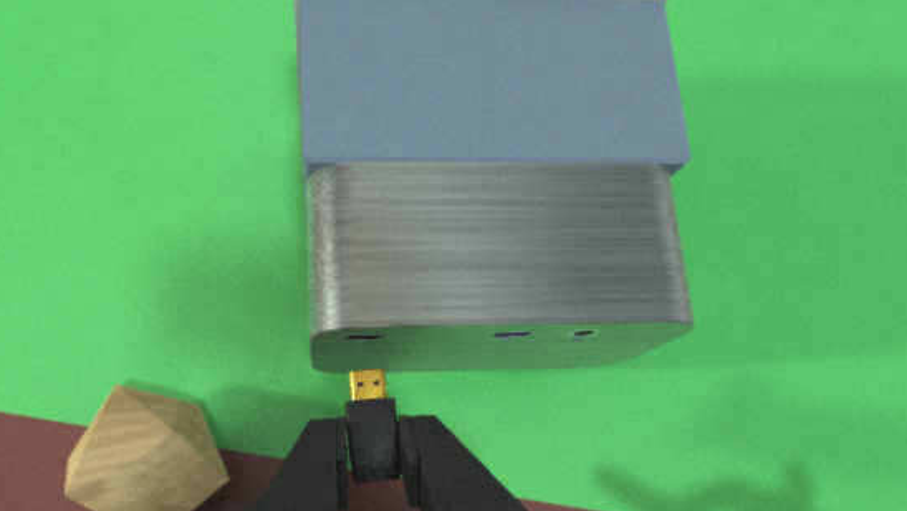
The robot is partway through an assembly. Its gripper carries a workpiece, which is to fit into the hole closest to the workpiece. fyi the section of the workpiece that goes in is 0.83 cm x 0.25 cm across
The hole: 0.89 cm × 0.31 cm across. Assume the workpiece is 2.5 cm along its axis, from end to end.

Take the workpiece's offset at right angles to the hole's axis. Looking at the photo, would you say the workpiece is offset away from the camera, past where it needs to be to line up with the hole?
Yes
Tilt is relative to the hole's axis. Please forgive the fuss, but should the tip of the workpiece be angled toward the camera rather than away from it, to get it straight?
No
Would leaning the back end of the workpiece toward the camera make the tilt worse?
No
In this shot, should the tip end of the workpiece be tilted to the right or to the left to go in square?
It should be tilted to the right.
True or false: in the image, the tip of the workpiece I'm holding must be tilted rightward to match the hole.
True
